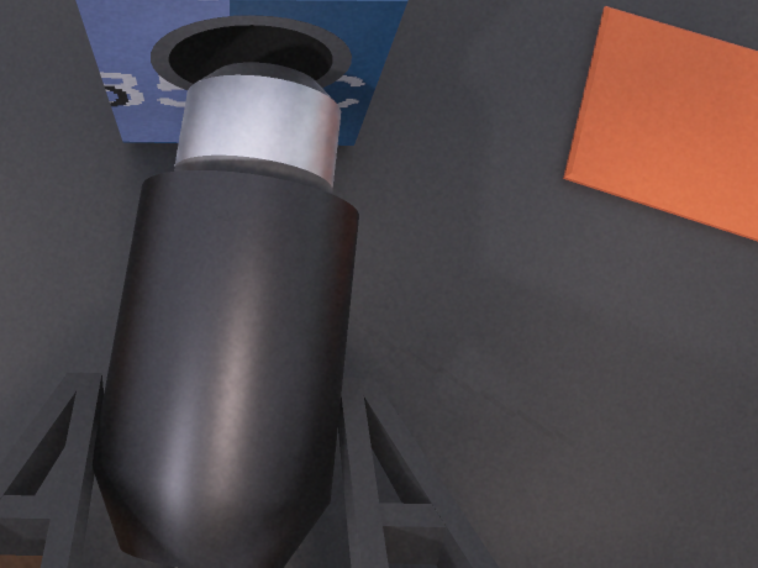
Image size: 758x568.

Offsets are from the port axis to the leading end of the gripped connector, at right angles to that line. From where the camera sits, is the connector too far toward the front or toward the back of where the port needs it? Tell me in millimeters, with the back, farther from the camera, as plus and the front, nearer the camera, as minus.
+4 mm
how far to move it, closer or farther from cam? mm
closer, 4 mm
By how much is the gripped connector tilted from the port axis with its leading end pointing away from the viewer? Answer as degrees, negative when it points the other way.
-2
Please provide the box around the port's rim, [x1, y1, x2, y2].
[168, 24, 332, 93]
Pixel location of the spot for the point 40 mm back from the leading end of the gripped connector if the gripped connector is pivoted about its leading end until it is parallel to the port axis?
[266, 462]
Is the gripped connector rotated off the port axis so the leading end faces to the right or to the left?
Right
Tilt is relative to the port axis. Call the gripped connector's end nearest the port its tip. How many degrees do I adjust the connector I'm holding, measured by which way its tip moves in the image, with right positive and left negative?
-7°
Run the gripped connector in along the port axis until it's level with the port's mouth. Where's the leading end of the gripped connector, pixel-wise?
[266, 76]
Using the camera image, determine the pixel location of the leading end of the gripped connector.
[266, 84]
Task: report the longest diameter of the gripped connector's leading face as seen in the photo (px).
107 px
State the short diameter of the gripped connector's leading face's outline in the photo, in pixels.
39 px
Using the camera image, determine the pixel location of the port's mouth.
[250, 61]
